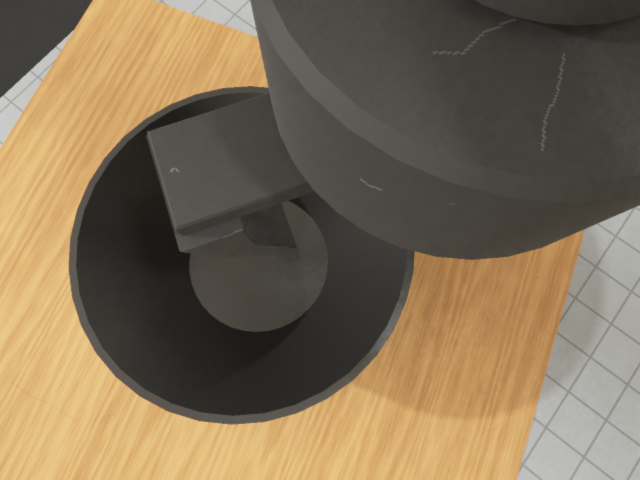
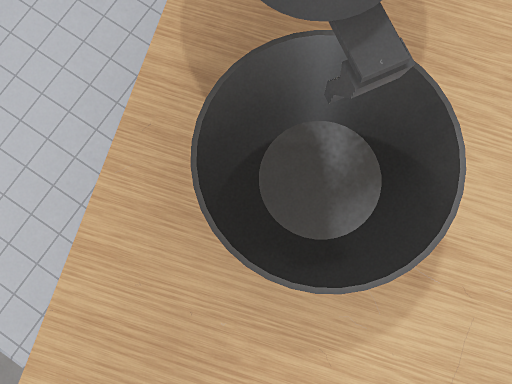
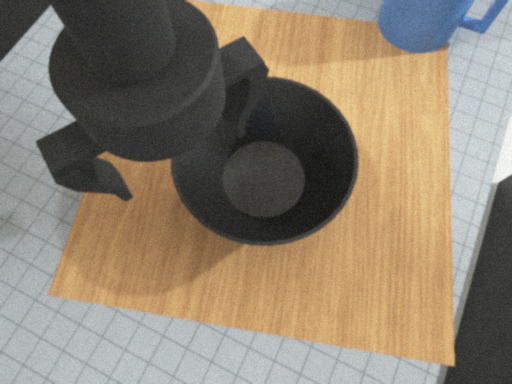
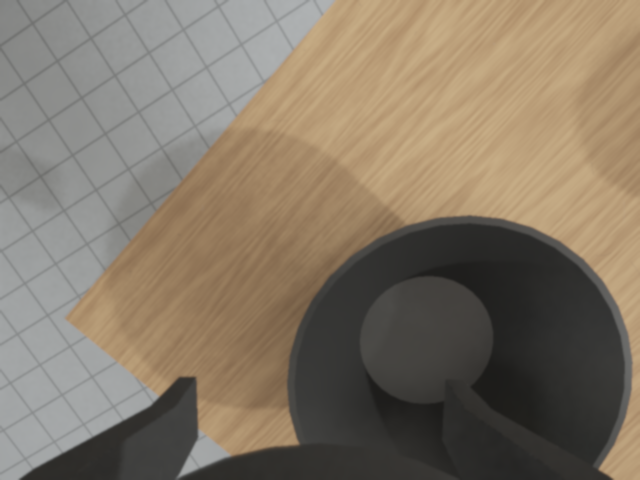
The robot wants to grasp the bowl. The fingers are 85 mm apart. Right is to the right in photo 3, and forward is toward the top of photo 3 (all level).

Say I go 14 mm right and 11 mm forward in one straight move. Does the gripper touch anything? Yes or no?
No
